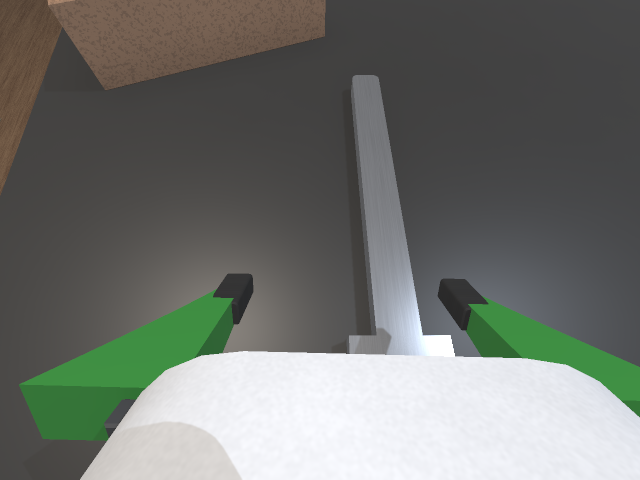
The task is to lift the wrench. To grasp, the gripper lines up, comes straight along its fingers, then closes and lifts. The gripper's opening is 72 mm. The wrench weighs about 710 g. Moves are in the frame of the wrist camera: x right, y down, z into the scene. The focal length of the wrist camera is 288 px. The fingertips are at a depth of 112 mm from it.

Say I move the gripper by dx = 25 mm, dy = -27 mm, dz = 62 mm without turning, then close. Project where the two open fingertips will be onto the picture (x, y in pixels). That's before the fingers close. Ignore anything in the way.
(318, 222) and (438, 225)

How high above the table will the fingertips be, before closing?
12 mm

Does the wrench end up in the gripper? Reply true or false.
true

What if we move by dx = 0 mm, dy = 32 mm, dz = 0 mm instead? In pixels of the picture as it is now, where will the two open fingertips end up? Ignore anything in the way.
(253, 364) and (438, 369)

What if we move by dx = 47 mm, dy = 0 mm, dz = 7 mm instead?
(371, 280) and (545, 284)

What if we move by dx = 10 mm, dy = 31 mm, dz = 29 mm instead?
(287, 336) and (434, 340)
